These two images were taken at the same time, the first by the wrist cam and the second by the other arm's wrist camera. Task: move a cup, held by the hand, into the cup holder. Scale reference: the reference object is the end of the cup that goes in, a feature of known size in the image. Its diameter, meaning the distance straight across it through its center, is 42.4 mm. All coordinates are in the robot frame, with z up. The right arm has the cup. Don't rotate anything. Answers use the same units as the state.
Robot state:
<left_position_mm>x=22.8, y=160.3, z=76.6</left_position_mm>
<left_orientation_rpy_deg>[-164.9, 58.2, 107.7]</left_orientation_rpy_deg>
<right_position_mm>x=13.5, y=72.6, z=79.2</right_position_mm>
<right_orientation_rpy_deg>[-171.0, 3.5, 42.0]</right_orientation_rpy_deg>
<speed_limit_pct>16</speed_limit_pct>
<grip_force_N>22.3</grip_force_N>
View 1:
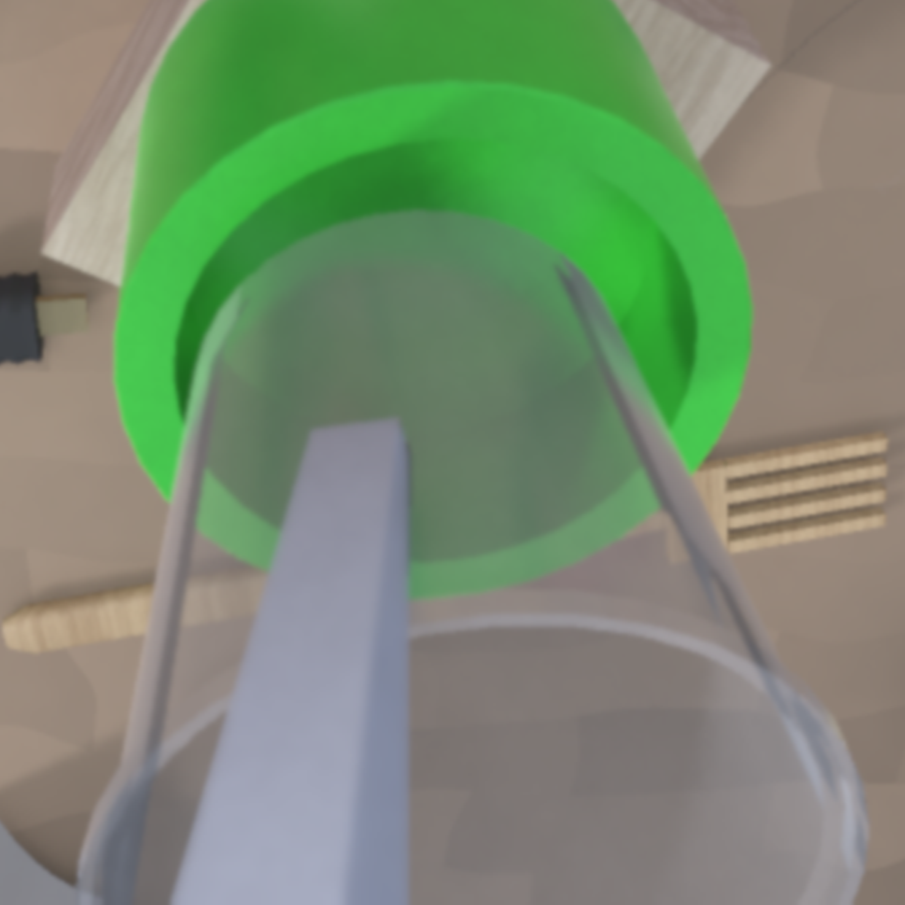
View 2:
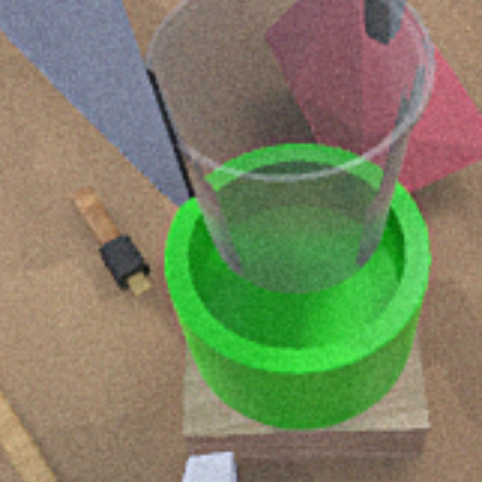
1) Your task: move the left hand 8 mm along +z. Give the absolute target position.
x=22.8, y=160.3, z=84.6
